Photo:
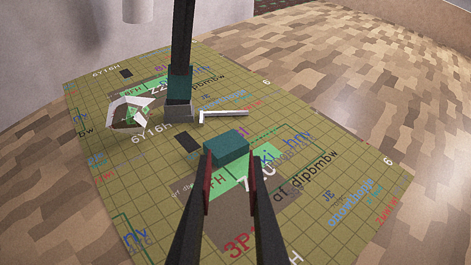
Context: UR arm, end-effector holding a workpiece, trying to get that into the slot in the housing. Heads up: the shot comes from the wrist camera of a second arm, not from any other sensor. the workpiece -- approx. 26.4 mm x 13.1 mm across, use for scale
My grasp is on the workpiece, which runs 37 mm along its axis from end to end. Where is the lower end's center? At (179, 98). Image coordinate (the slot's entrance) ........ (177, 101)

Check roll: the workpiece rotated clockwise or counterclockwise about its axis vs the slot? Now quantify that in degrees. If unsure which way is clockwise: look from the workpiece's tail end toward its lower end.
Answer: 1 deg counterclockwise

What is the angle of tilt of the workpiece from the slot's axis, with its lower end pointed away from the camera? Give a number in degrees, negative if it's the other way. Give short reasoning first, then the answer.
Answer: Lower end at (179, 98)
20 mm back along its center line: (180, 80)
If it were straight, that would be at (177, 82)
The difference has a component of 3.1 px farther from the camera
At about 0.46 px/mm, that's 3.1 / 0.46 = 6.7 mm
Its tail end leans asin(6.7 / 20) = 20° that way, so its lower end points closer to the camera
Answer: -20

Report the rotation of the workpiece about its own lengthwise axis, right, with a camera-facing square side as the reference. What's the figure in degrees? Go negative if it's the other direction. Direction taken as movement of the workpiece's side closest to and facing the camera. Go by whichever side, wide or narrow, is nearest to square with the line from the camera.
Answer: -3

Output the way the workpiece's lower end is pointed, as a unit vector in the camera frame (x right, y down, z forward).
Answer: [-0.09, 0.94, 0.33]

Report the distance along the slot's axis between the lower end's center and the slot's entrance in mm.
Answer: 3.9 mm

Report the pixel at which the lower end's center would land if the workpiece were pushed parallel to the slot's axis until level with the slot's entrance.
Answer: (179, 101)
